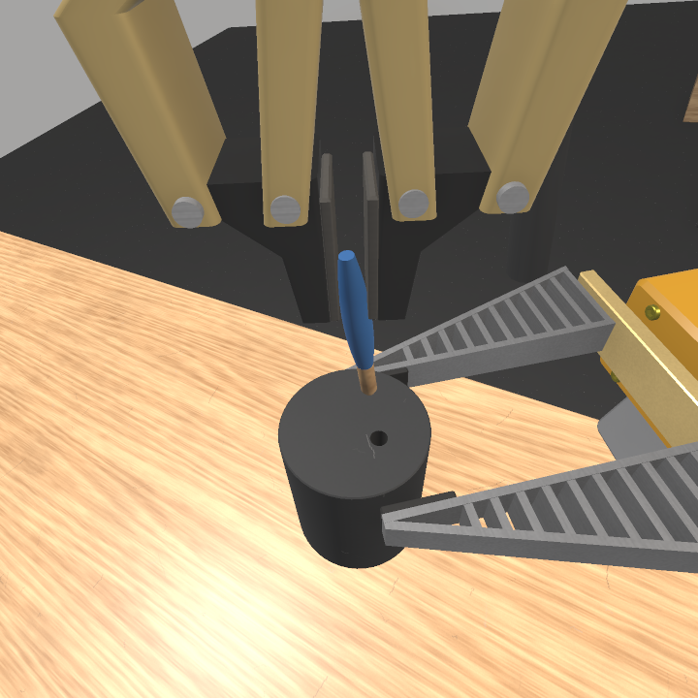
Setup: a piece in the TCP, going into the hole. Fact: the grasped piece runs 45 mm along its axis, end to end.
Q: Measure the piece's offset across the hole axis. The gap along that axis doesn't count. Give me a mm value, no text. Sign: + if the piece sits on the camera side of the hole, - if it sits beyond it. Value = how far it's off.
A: -6.8
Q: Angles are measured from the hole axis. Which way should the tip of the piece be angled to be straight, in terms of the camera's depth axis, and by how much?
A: Toward the camera, 3°
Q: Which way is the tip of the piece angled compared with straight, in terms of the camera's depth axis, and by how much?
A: Away from the camera, 3°
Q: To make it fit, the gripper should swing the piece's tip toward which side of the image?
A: Left
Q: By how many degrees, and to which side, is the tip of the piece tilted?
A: 5° to the right
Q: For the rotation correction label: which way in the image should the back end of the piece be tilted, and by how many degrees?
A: Right, 5°
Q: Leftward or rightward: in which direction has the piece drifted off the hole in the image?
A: Leftward
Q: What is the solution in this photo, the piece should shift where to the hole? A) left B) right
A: B
